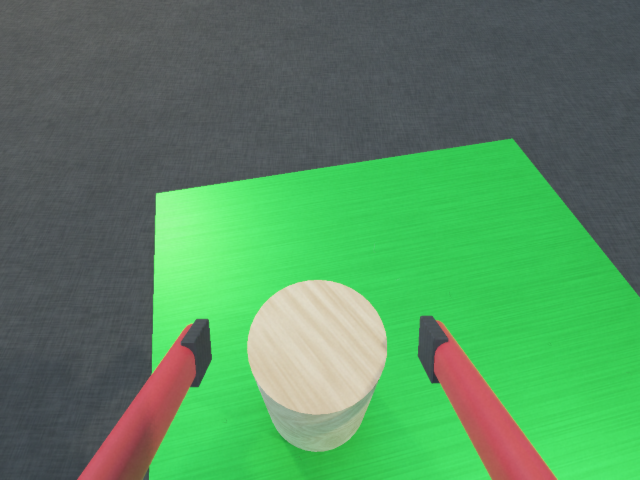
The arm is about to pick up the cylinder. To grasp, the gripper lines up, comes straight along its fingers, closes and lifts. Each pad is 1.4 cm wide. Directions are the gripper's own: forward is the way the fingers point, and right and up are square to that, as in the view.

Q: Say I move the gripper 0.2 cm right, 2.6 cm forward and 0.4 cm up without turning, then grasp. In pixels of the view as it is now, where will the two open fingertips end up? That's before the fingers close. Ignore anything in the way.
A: (228, 301) and (406, 299)

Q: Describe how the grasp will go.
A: It's held firmly, and lifts cleanly.

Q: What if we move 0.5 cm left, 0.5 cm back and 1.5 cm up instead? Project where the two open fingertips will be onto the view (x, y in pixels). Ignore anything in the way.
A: (190, 308) and (410, 305)

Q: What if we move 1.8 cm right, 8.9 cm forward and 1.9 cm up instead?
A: (277, 236) and (410, 235)

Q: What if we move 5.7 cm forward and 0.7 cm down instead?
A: (240, 298) and (388, 296)

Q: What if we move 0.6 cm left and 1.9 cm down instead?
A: (198, 386) and (400, 382)
